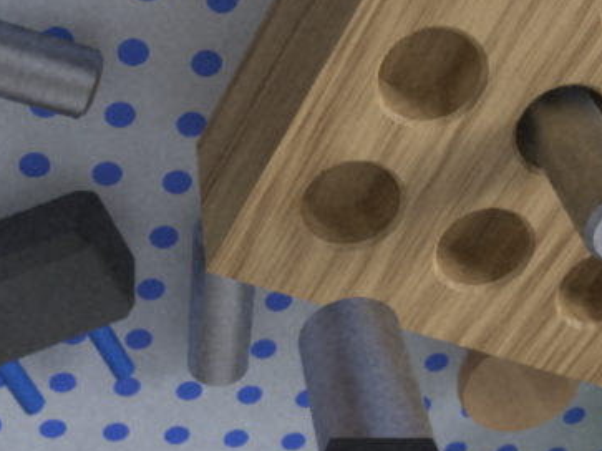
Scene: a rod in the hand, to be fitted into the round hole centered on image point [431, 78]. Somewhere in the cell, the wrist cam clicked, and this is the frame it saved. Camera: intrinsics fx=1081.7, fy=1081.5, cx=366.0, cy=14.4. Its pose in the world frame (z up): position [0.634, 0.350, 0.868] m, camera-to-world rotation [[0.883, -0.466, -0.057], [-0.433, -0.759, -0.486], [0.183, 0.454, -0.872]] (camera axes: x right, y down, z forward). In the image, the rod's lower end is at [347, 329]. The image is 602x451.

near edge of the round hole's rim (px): [418, 34]
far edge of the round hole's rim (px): [444, 120]
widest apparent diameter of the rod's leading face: 86 px
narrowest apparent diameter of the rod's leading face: 61 px
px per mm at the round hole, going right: 6.6
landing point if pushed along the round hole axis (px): [304, 147]
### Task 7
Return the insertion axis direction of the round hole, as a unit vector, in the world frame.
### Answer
[0.00, 0.00, -1.00]
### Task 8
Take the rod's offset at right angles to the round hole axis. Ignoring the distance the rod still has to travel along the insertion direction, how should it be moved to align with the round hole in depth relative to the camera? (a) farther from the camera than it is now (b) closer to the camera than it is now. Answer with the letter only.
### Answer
b
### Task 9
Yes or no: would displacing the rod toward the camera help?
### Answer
Yes
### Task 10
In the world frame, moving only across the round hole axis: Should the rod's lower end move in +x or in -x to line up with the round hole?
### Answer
+x
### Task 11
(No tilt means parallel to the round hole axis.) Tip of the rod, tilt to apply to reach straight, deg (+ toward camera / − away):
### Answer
-2°
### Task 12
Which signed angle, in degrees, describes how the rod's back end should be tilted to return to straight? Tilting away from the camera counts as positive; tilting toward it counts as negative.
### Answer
-2°
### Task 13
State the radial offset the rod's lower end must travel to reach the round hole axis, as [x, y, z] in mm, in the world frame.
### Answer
[22.0, 0.5, 0.0]
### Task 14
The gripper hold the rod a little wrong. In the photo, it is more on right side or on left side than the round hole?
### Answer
Left side
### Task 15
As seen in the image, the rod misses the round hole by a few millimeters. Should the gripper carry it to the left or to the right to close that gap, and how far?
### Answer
To the right, 21.6 mm
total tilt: 2°
